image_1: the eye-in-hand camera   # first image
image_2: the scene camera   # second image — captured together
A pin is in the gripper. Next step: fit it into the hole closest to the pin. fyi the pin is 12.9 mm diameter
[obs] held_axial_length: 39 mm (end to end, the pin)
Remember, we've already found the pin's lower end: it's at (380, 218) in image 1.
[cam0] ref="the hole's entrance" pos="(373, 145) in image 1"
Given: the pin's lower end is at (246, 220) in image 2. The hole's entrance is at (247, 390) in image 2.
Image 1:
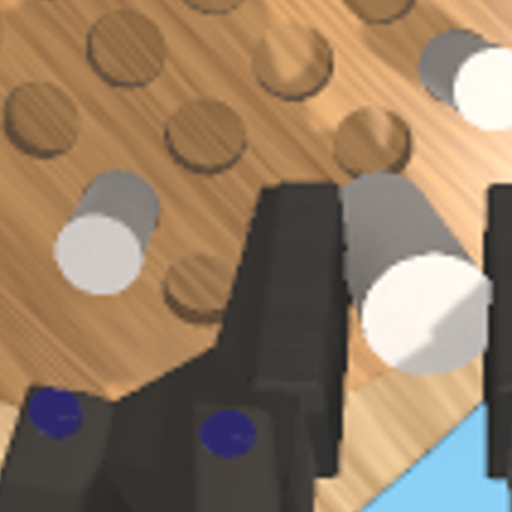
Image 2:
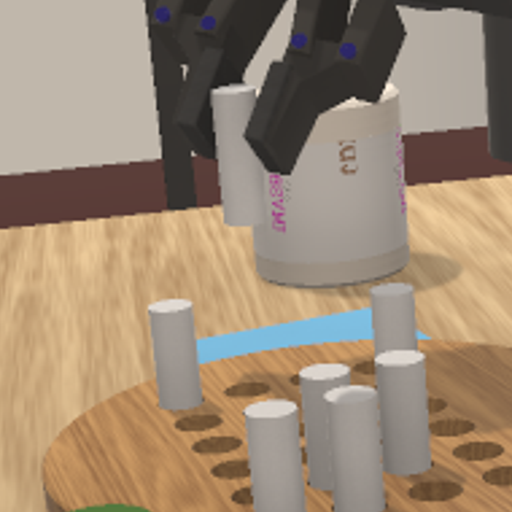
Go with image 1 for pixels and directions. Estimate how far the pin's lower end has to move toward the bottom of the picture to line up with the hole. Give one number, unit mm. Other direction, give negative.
0
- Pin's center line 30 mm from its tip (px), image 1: (416, 289)
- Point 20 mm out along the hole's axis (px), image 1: (388, 168)
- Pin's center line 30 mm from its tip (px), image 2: (236, 118)
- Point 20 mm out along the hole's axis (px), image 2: (241, 326)
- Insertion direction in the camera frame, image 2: [0.07, 0.94, 0.33]
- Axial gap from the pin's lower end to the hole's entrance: 53 mm
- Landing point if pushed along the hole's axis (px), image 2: (262, 391)
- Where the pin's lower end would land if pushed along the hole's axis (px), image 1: (343, 144)

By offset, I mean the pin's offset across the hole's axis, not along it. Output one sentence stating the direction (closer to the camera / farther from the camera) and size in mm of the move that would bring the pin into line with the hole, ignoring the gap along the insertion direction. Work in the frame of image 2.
Move it 3 mm farther from the camera.

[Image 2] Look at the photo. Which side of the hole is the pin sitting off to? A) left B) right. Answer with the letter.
B

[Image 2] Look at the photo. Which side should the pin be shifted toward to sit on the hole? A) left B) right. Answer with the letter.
A
